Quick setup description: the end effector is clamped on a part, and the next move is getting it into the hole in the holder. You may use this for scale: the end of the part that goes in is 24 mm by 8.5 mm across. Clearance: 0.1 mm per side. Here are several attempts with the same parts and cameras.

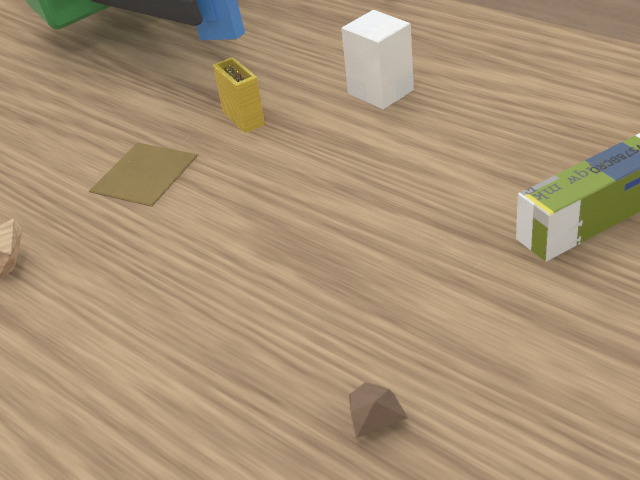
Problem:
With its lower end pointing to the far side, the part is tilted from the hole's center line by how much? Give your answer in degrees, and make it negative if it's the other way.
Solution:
-11

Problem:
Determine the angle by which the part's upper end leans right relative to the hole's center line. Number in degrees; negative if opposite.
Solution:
-4

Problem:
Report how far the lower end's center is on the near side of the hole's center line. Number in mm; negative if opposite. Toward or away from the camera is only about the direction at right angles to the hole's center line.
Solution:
-7.8

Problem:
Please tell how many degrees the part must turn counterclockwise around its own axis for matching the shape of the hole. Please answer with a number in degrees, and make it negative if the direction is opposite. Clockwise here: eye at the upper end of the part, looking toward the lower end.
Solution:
-31
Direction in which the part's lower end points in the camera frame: [0.21, 0.84, 0.49]

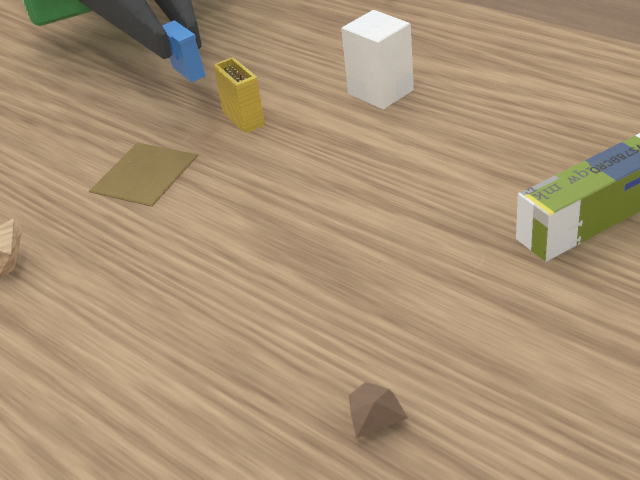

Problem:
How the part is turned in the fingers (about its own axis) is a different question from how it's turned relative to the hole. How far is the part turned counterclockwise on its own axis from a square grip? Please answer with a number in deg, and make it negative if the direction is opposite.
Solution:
+8

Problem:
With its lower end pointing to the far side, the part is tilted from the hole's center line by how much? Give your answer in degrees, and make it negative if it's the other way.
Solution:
-3

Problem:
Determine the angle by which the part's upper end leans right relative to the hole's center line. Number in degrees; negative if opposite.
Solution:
-4

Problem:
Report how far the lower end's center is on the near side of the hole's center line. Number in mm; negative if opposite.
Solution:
+9.0

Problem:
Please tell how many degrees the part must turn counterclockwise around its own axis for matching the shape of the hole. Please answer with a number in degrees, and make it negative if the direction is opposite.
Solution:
-1
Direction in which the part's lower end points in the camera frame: [0.19, 0.77, 0.60]

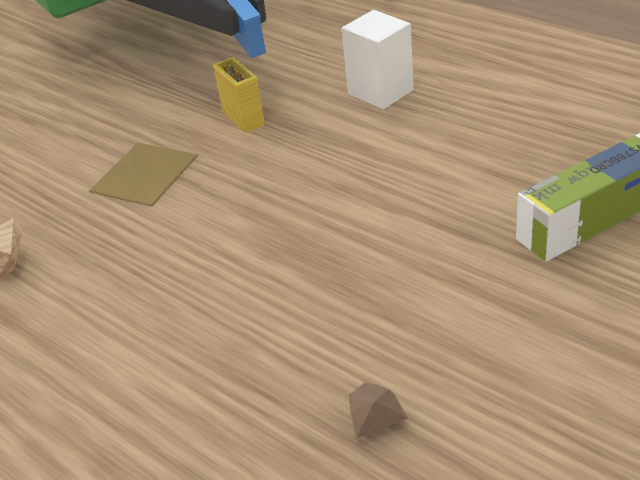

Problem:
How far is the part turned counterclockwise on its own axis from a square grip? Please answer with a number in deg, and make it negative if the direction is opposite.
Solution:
-9

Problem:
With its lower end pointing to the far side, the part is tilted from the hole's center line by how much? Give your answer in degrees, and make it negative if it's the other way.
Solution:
+6

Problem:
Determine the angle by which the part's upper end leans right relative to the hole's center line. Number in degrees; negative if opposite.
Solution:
-1

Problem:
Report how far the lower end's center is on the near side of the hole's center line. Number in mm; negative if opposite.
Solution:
-0.2

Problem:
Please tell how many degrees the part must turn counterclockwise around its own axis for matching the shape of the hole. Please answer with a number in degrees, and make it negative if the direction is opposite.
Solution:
+6
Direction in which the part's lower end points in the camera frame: [0.12, 0.68, 0.72]

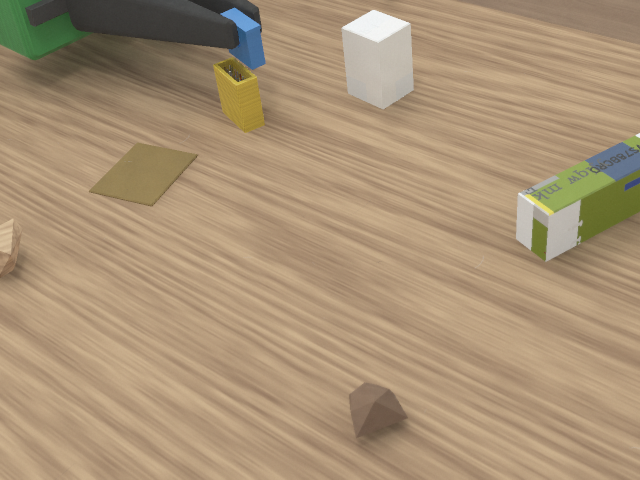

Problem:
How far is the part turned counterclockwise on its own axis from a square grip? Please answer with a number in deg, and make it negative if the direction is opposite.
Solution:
-11

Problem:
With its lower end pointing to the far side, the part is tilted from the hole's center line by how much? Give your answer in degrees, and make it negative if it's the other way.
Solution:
+3

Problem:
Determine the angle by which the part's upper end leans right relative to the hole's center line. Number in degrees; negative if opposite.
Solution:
-1

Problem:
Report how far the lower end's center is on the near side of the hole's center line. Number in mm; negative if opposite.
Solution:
-5.1

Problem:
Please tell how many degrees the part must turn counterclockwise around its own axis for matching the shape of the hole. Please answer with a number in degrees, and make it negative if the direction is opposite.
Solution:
-4
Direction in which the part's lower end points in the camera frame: [0.12, 0.72, 0.68]

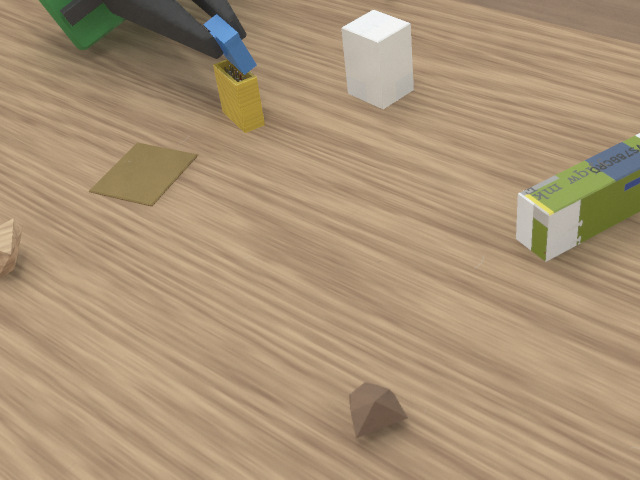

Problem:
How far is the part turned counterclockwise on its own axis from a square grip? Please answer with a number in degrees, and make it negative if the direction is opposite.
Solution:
0

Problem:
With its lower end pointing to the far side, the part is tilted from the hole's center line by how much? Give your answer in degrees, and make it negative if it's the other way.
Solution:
+8

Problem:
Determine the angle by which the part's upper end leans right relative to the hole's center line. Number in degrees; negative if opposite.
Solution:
-18

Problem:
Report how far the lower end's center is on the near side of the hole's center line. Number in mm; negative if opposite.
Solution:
-0.2

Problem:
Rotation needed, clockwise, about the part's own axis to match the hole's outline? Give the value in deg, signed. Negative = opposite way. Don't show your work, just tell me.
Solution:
-2
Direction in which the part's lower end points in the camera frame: [0.40, 0.57, 0.72]

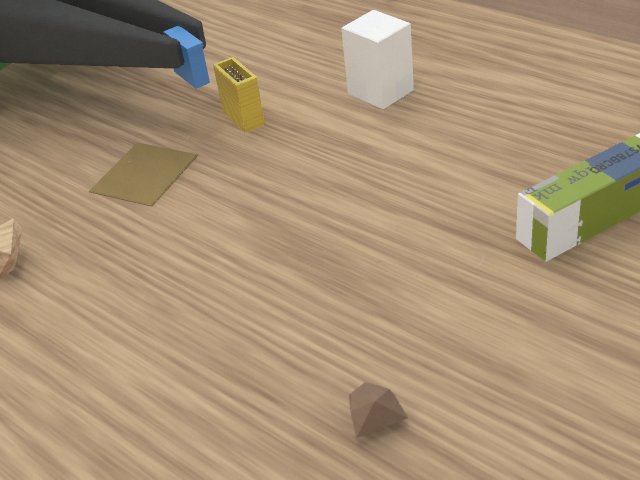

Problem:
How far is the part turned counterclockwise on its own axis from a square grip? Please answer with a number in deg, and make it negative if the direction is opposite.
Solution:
-22

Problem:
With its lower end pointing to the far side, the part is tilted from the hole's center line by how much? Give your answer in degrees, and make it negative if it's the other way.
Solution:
0

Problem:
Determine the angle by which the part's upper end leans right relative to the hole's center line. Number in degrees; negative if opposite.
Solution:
0

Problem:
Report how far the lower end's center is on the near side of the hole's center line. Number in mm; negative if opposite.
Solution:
+8.4

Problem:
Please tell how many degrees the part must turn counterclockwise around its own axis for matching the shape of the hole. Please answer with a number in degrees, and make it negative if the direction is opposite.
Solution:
-4
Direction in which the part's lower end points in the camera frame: [0.12, 0.75, 0.65]

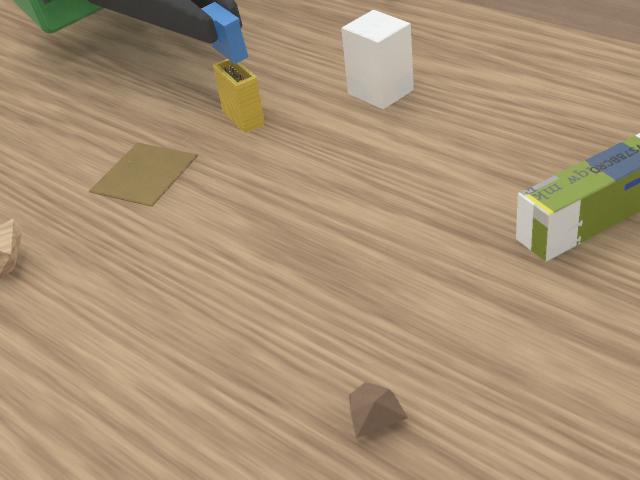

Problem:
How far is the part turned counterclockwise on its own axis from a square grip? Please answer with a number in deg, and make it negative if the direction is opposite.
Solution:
0

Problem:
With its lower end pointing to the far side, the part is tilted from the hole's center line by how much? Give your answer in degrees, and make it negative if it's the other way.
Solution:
+3

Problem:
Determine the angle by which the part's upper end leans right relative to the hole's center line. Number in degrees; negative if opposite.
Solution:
-5

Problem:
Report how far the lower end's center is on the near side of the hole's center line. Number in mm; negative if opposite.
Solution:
-2.1

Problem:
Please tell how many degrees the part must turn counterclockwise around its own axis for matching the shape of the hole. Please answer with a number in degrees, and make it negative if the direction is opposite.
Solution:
-3
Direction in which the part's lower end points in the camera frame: [0.19, 0.71, 0.68]

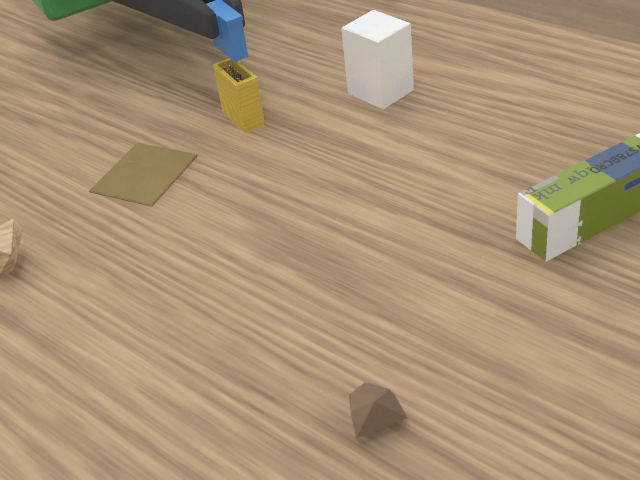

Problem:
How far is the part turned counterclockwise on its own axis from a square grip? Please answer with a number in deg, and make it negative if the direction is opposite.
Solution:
0

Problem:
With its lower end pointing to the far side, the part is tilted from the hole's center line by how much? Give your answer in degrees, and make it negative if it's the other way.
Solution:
0

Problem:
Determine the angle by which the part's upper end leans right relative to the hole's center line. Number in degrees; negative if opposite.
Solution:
0

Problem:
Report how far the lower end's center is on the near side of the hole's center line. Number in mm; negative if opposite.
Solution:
0.0

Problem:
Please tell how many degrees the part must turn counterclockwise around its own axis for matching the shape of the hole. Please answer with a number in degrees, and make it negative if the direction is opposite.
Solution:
0
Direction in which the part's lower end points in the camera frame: [0.12, 0.75, 0.65]
